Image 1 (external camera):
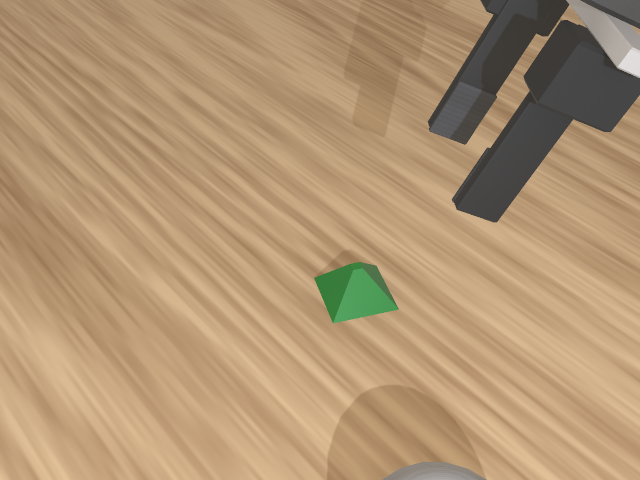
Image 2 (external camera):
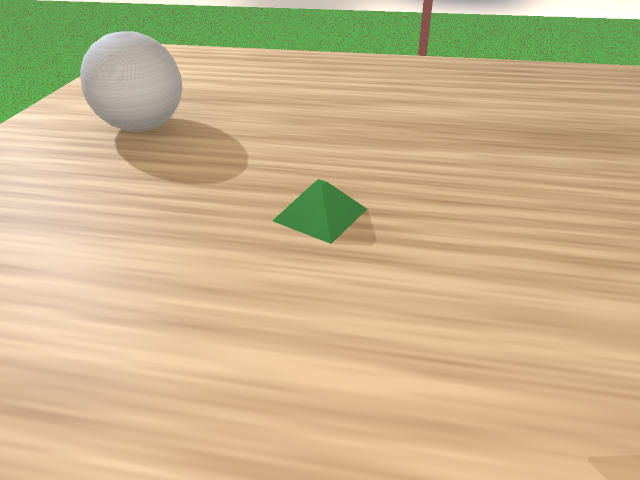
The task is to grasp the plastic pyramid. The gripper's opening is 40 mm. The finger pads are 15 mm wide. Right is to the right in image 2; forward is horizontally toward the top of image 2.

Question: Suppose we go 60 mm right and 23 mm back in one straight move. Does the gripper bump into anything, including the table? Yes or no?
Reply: No
